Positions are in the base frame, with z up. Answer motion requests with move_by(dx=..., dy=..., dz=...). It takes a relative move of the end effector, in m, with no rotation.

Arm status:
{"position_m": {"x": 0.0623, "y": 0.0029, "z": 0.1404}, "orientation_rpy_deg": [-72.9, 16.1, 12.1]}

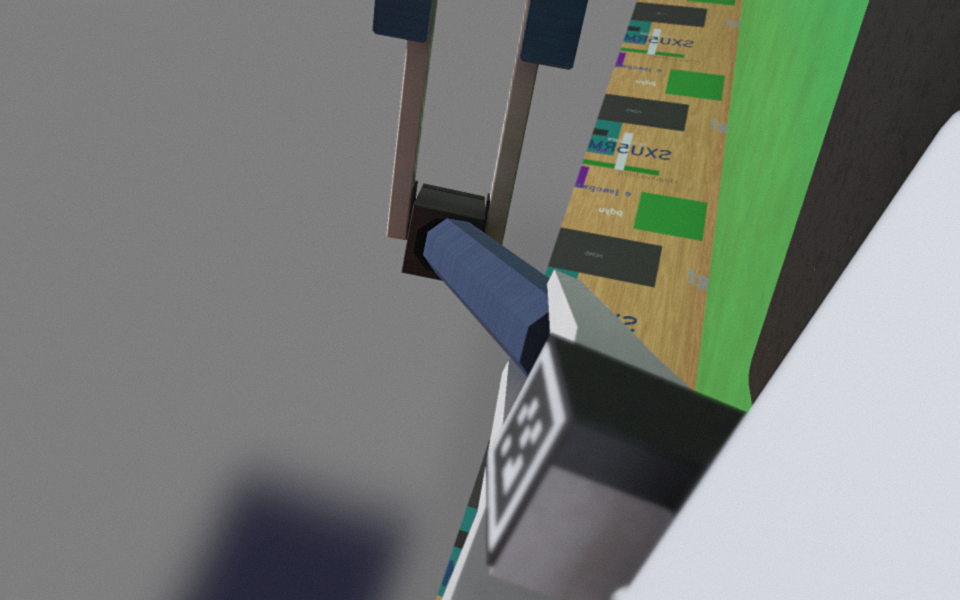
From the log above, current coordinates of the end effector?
{"x": 0.0623, "y": 0.0029, "z": 0.1404}
